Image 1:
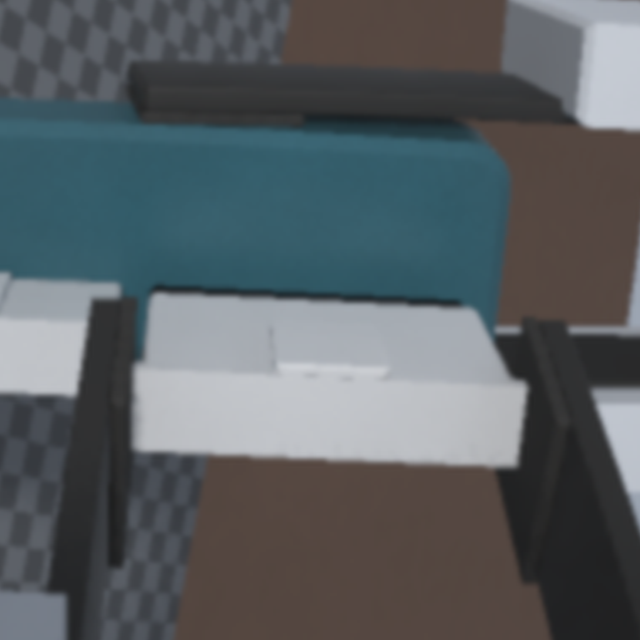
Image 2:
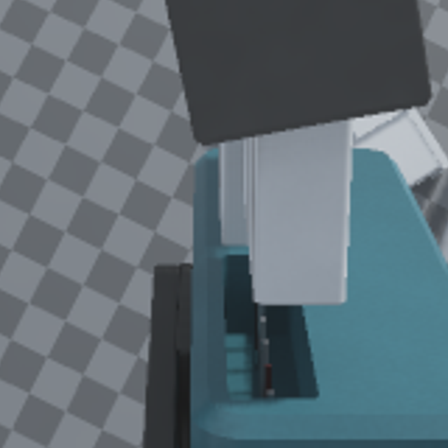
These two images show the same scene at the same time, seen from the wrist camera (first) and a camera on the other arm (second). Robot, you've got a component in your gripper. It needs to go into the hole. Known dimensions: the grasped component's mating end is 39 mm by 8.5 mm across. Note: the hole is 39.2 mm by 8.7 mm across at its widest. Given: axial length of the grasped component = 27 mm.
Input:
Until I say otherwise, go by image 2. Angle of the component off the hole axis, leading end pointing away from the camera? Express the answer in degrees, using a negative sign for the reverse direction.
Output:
0
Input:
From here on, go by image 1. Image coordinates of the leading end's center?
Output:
[313, 334]
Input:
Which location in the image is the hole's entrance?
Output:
[305, 325]
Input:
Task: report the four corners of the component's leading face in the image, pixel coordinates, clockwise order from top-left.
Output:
[150, 292], [478, 308], [470, 375], [147, 360]
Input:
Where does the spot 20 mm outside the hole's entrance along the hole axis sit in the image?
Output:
[316, 382]
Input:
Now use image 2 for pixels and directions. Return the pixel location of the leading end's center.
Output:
[287, 235]
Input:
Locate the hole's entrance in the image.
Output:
[264, 317]
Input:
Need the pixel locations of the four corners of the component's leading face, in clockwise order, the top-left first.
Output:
[241, 181], [312, 181], [346, 306], [254, 306]
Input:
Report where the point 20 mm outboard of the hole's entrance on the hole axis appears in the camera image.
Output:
[268, 140]
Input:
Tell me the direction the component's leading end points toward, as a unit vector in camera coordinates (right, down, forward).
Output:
[0.00, 0.91, 0.42]
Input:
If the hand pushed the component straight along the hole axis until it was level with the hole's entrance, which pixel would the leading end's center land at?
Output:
[284, 318]
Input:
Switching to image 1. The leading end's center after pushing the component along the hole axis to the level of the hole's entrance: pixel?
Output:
[308, 309]
